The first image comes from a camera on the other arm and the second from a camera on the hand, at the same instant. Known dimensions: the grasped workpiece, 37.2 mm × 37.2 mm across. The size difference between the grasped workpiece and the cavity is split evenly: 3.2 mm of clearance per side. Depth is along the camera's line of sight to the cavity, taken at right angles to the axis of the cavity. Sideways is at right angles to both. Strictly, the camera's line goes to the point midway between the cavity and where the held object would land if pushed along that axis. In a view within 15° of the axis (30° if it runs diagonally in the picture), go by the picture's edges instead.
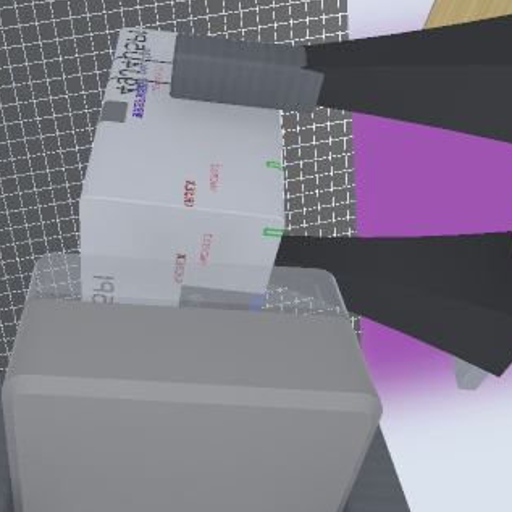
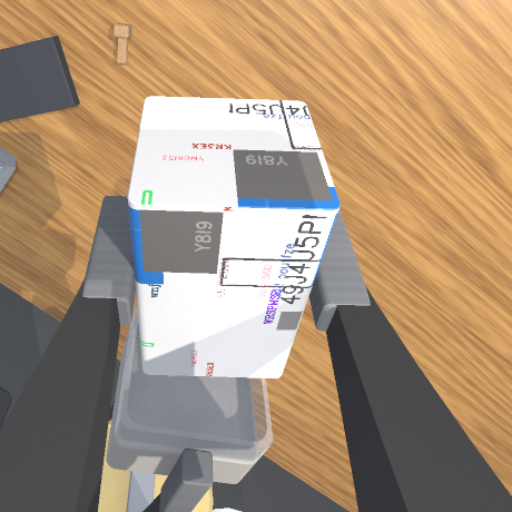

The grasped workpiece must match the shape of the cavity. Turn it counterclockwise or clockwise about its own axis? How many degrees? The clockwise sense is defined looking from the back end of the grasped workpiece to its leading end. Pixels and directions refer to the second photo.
Clockwise, 0.8°
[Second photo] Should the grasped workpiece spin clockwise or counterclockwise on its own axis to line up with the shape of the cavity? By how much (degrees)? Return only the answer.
Clockwise, 0.8°
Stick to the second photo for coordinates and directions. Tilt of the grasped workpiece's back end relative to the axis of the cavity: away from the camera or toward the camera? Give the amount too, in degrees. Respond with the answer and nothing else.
Toward, 8.8°
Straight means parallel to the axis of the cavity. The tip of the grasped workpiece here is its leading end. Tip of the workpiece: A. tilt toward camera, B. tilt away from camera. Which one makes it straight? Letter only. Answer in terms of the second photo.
A
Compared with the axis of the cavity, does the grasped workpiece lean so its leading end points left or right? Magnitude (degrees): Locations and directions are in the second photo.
Right, 10.8°
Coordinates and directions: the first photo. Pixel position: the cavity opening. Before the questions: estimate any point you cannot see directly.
[174, 378]
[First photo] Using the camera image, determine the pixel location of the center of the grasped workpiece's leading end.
[172, 281]
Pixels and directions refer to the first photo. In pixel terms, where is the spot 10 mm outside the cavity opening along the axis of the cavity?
[173, 343]
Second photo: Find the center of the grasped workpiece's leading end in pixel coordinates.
[211, 316]
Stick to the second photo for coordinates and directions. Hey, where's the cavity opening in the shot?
[198, 366]
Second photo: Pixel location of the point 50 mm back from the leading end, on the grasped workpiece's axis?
[225, 185]
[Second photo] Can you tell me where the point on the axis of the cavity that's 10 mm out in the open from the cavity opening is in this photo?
[207, 349]
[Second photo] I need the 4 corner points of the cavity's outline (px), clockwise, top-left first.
[140, 302], [255, 323], [268, 443], [124, 422]
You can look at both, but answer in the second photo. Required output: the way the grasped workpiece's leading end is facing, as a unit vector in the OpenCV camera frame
[-0.03, 0.73, 0.68]
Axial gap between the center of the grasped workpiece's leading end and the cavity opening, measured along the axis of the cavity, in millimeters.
26 mm
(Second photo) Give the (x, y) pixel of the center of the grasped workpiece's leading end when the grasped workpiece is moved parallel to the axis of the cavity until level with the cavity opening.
[188, 364]
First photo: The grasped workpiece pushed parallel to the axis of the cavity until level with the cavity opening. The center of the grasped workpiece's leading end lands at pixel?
[175, 362]
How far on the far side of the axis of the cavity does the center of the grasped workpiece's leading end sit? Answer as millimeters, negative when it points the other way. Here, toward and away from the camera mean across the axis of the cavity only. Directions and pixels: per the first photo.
-4
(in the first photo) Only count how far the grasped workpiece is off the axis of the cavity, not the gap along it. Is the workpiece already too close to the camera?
Yes
